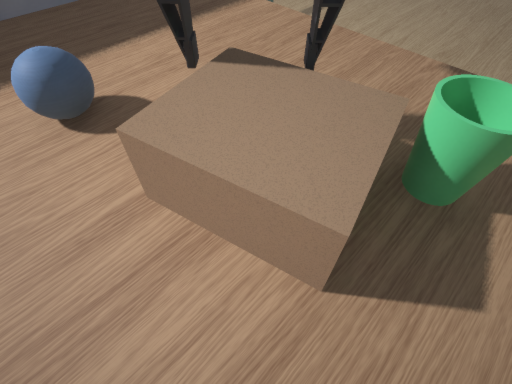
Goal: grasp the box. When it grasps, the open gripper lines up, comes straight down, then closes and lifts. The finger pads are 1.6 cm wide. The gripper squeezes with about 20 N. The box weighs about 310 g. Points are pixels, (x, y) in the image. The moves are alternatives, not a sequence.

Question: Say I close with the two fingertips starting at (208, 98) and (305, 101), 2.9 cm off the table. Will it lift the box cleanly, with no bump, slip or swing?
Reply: No.

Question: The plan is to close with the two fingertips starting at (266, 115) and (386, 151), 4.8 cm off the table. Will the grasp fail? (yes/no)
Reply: yes
